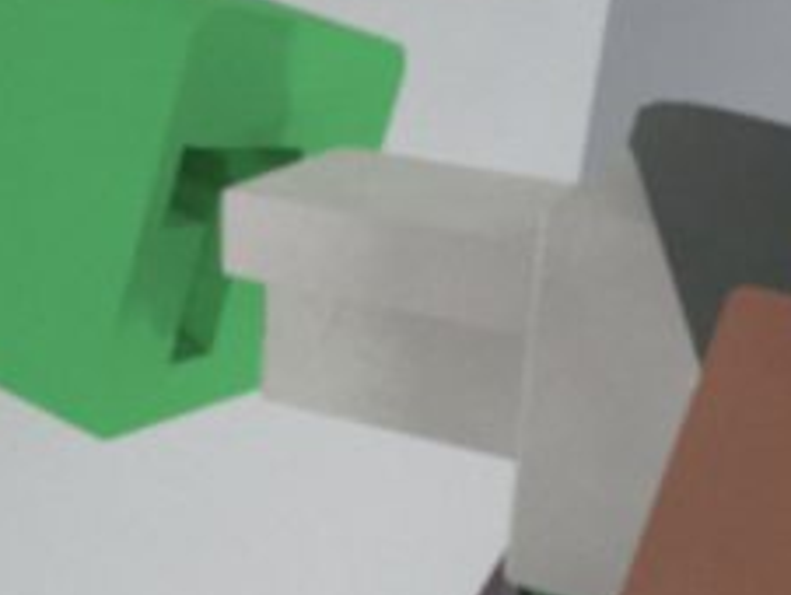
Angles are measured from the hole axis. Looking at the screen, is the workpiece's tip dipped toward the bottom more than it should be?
Yes

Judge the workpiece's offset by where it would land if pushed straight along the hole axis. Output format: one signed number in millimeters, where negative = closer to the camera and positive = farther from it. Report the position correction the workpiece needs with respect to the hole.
2.7

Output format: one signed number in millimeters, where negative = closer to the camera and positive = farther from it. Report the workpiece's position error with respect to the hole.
-2.7

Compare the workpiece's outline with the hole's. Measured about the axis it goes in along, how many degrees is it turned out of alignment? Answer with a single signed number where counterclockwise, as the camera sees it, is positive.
+10 degrees

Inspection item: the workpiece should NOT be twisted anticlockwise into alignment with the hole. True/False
True

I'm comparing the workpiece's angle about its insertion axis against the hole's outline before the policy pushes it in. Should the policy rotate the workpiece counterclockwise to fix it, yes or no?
No.

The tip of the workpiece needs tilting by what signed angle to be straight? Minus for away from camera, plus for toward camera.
+2°

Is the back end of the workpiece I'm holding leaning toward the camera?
Yes.

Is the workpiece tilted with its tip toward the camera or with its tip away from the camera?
It's tilted 2° with its tip away from the camera.
